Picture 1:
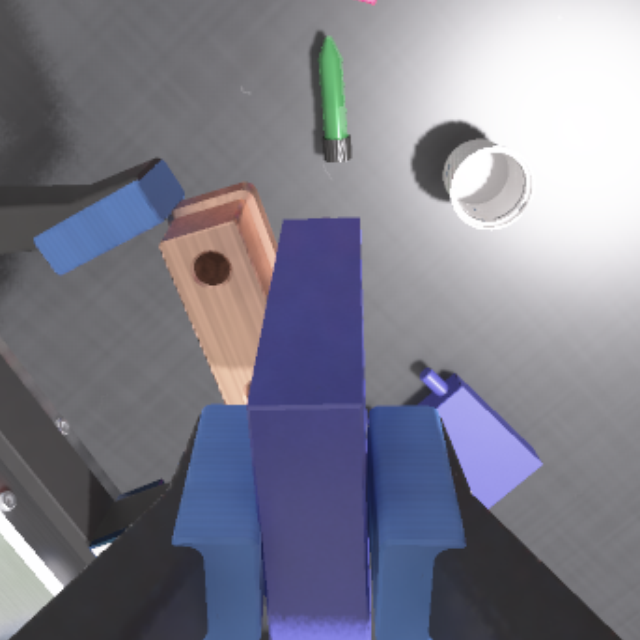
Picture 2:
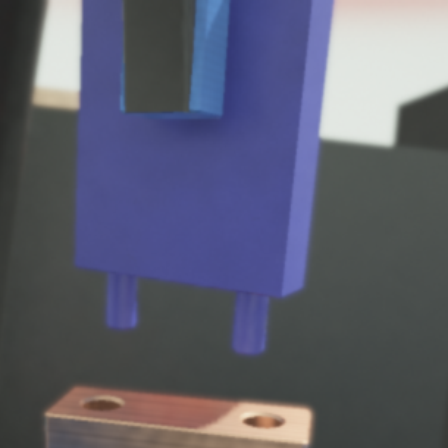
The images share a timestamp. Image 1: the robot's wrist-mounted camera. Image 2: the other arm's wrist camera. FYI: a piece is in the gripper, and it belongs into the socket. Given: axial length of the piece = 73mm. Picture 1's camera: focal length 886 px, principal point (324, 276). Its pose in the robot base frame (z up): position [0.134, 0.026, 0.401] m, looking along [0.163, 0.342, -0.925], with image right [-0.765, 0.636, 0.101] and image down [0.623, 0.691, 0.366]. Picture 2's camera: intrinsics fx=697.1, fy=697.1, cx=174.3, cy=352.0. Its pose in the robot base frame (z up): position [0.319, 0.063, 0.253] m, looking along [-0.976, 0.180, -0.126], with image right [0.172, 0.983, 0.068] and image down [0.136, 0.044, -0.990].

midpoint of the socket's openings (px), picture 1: (237, 334)
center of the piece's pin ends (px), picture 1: (329, 305)
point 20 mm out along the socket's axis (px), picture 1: (224, 381)
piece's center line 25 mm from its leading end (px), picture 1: (326, 370)
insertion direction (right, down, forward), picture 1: [0.04, -0.40, 0.91]
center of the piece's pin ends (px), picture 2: (181, 338)
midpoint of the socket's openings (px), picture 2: (180, 411)
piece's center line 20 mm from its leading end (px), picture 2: (187, 249)
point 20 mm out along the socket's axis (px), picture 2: (183, 310)
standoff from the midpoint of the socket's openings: 0.009 m
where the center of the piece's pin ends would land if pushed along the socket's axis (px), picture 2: (180, 375)
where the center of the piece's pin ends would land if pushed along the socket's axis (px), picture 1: (331, 287)
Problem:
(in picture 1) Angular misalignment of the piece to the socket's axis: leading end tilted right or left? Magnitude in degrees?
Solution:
left, 1 degree
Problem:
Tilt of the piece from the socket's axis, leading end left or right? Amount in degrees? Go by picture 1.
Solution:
left, 1 degree
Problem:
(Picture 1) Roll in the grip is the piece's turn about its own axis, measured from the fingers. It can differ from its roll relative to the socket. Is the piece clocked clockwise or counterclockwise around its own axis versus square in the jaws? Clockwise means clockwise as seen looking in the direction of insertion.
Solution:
counterclockwise
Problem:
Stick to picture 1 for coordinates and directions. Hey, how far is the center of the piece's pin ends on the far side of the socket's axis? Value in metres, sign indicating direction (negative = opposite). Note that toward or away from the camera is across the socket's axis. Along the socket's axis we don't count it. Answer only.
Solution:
-0.015
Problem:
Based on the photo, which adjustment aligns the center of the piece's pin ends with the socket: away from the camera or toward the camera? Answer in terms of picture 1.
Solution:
away
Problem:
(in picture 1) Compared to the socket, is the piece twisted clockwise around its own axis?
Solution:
yes
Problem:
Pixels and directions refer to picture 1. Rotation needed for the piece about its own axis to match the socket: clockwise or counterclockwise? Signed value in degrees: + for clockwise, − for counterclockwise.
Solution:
-15
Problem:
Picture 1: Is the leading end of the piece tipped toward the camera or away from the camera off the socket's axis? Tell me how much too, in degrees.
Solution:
toward, 2 degrees
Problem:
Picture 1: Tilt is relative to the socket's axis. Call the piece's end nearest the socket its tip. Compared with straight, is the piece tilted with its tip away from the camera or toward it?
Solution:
It's tilted with its tip toward the camera.
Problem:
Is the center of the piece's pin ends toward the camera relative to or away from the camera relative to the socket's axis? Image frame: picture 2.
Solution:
away
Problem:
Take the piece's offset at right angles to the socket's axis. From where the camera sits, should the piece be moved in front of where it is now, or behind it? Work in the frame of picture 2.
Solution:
in front
